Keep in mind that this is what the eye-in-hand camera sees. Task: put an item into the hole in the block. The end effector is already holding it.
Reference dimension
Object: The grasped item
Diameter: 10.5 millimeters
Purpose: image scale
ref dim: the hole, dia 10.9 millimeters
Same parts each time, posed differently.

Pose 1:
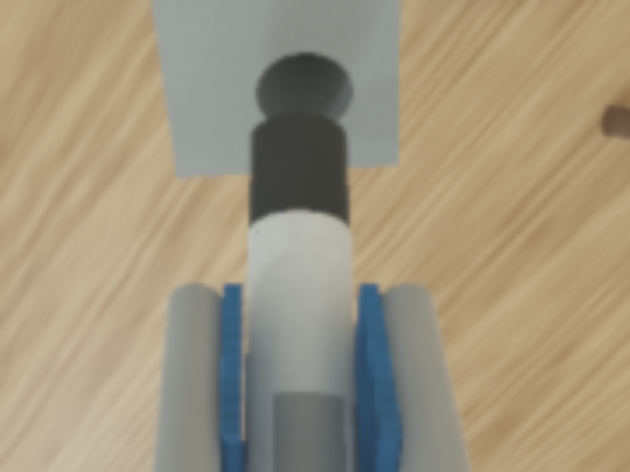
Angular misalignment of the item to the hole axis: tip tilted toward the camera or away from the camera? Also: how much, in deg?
toward, 22°
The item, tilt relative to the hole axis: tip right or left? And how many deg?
right, 3°
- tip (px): (298, 135)
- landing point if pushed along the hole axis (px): (296, 106)
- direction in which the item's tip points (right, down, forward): [0.02, -0.83, 0.55]

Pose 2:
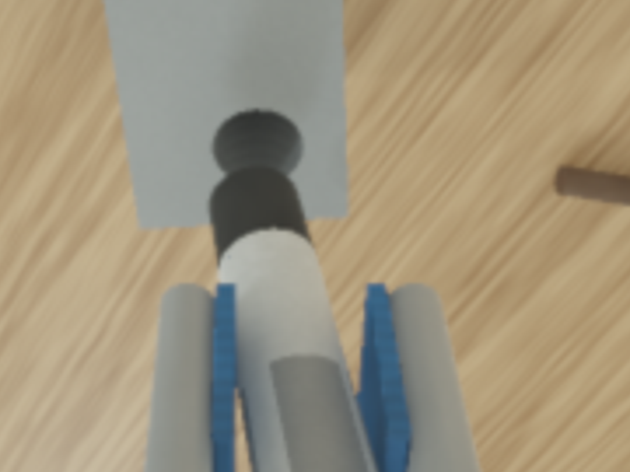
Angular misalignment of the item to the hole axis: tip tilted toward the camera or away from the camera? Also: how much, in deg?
0°
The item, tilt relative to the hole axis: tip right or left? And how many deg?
left, 7°
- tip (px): (253, 201)
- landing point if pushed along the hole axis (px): (252, 168)
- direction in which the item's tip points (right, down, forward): [-0.13, -0.51, 0.85]
